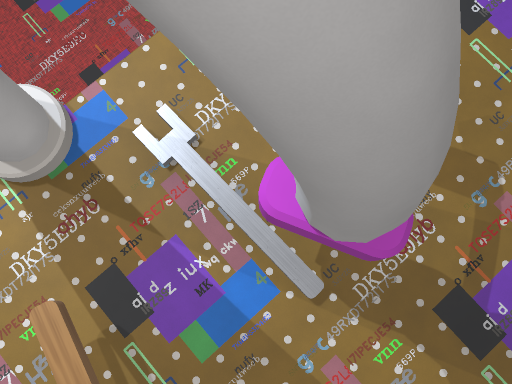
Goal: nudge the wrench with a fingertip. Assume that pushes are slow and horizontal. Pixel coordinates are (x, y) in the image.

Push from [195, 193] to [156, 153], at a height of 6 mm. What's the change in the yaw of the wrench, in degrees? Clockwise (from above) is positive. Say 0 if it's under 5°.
0
